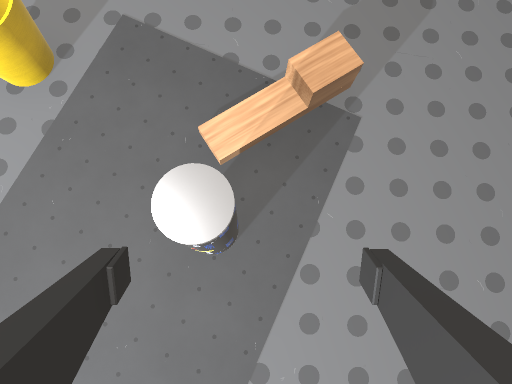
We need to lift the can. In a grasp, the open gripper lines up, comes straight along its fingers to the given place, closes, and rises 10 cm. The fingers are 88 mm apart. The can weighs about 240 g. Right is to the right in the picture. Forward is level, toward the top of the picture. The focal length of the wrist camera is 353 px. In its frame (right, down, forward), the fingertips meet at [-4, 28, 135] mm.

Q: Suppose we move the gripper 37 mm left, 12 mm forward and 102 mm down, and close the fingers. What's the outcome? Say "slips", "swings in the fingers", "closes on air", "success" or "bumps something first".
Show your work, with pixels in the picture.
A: Open fingertips: [123, 248] and [256, 248]
Their height above the table: 116 mm
Way in: clear.
The fingers overlap it by 10 mm from their tips.
They meet a corner or a slope.
That's too steep for friction to hold.
Answer: slips
